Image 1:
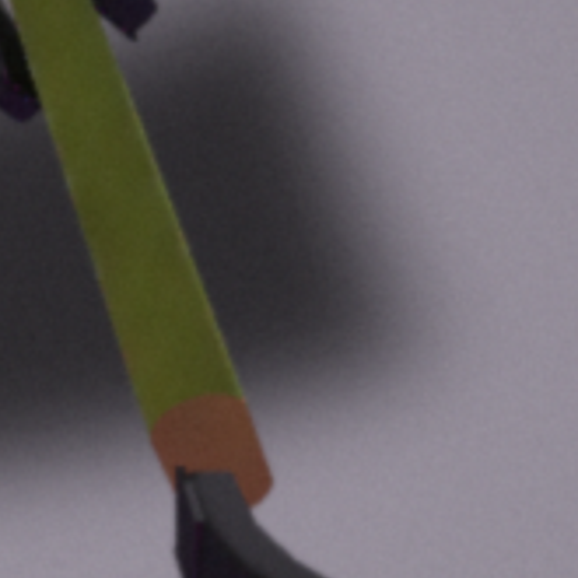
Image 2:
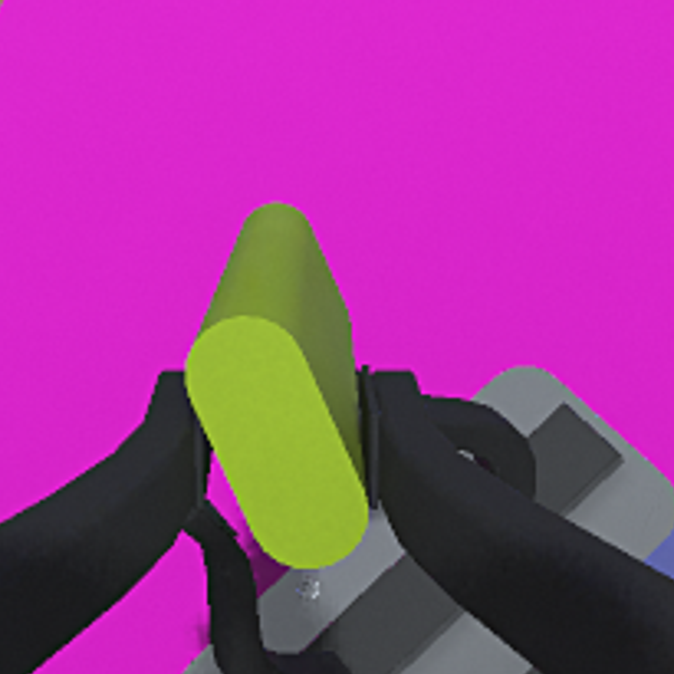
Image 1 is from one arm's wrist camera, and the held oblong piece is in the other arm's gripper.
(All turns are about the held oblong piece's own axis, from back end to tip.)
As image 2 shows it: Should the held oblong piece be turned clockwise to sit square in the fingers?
Yes
